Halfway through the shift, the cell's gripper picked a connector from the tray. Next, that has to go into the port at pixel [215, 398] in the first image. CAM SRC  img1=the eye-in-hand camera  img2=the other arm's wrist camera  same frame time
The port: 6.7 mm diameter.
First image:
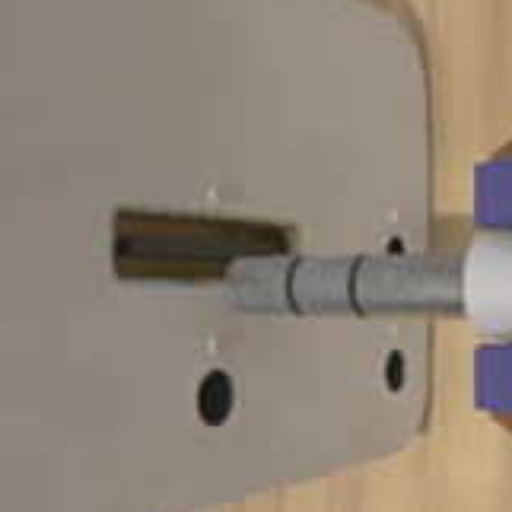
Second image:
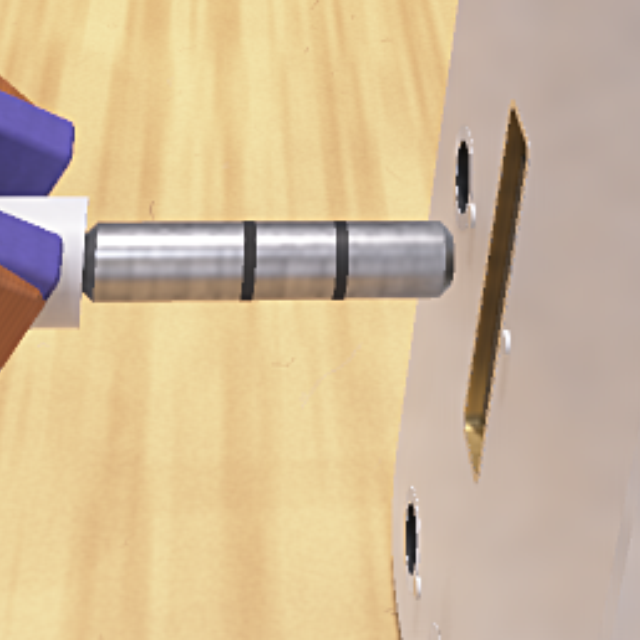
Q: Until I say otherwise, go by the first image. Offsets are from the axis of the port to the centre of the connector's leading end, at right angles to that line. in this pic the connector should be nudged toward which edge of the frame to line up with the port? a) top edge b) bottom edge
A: b

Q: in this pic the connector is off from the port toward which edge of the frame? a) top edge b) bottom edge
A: a

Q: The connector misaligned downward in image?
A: No

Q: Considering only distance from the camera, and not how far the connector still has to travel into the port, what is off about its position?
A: It is too close to the camera

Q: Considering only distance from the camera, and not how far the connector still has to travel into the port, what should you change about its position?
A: Move it farther from the camera
